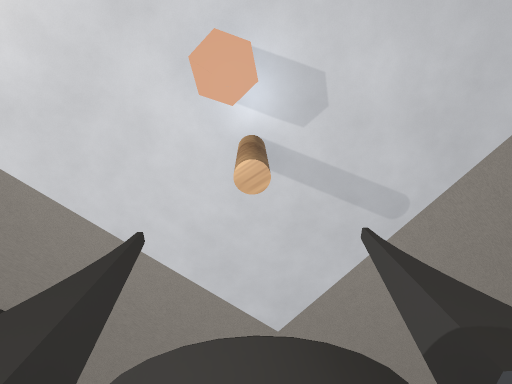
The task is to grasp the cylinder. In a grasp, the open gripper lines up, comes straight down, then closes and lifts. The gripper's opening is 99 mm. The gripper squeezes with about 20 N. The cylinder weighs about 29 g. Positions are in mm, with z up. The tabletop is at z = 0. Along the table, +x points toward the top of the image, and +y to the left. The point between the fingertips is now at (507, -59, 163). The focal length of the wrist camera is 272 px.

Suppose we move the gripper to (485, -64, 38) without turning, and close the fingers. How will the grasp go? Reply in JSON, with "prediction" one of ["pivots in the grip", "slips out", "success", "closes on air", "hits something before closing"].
{"prediction": "slips out"}

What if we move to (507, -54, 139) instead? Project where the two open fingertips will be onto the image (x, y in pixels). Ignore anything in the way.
(152, 211) and (336, 208)

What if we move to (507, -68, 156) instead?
(168, 228) and (375, 224)
